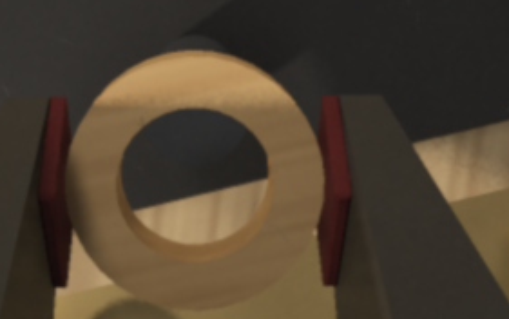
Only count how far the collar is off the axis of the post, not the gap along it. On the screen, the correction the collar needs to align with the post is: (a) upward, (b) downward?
(a) upward
